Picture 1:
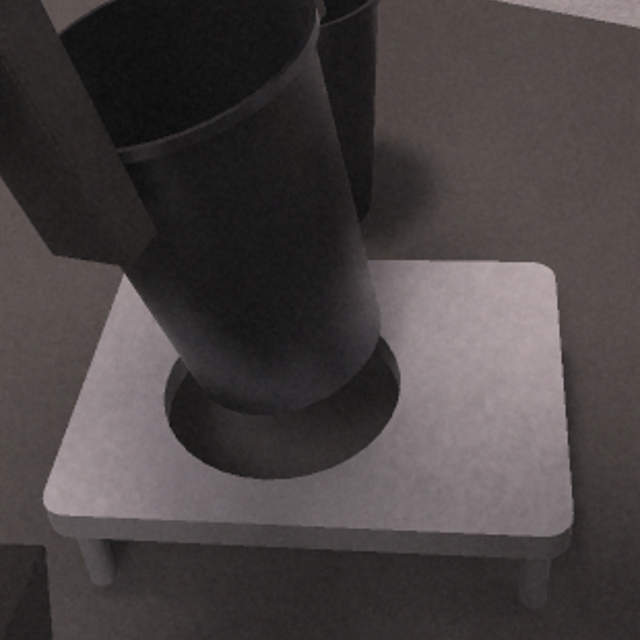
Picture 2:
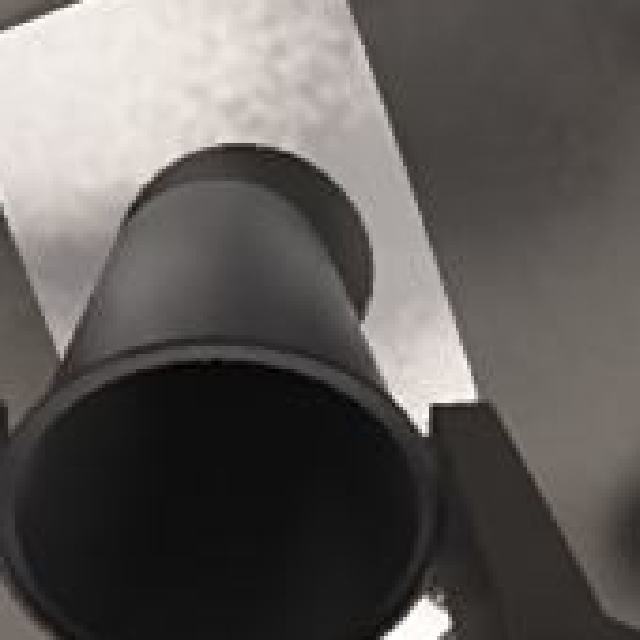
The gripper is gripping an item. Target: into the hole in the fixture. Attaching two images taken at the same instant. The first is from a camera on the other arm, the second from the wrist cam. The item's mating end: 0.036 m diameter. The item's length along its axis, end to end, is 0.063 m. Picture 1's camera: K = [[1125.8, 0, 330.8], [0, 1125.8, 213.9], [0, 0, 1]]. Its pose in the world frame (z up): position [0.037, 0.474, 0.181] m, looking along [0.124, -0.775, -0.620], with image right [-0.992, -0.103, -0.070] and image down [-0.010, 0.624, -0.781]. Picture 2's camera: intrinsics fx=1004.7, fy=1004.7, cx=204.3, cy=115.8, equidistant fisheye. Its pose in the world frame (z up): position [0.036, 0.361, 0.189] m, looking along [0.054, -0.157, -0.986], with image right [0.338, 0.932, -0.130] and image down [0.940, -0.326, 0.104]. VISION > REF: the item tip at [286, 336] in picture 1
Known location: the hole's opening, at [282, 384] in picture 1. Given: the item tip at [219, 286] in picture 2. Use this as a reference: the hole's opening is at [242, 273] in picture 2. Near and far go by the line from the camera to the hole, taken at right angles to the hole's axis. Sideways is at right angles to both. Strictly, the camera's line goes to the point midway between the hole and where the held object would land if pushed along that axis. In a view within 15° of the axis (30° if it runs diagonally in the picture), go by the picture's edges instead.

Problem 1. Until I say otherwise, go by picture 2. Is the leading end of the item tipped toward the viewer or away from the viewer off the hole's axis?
toward
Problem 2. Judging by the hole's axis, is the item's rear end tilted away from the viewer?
yes
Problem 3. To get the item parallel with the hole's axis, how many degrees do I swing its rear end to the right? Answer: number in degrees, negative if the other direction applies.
-9
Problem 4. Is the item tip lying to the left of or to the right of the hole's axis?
left
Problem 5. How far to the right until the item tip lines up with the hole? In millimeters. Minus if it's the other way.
+2.7
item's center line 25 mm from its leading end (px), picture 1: [242, 238]
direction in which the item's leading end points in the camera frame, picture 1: [0.27, 0.74, 0.62]
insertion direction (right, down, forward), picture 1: [0.07, 0.78, 0.62]
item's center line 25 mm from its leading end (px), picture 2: [218, 364]
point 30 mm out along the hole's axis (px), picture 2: [221, 328]
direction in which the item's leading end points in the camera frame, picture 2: [0.02, -0.27, 0.96]
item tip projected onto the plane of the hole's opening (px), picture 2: [226, 270]
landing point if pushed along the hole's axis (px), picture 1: [291, 375]
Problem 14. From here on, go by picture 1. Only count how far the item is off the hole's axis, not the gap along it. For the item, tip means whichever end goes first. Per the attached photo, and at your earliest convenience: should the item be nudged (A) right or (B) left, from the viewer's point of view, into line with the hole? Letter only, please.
B
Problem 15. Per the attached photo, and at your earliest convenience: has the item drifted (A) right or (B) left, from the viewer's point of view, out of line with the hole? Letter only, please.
A
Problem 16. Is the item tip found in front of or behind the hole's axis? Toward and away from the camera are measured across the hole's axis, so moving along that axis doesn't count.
behind
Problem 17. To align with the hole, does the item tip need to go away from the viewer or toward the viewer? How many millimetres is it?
2.0 mm toward
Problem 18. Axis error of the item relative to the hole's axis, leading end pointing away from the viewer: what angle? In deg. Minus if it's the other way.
0
